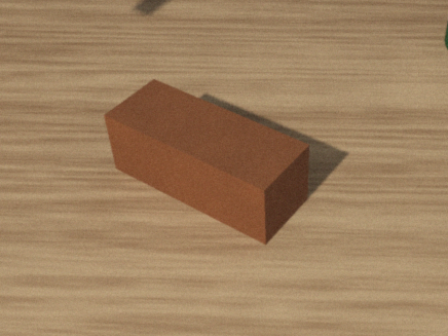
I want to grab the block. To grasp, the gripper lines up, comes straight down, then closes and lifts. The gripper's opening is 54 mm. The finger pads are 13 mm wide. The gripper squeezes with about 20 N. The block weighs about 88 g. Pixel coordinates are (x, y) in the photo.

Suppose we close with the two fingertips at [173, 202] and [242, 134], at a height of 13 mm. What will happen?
It's held firmly, and lifts cleanly.
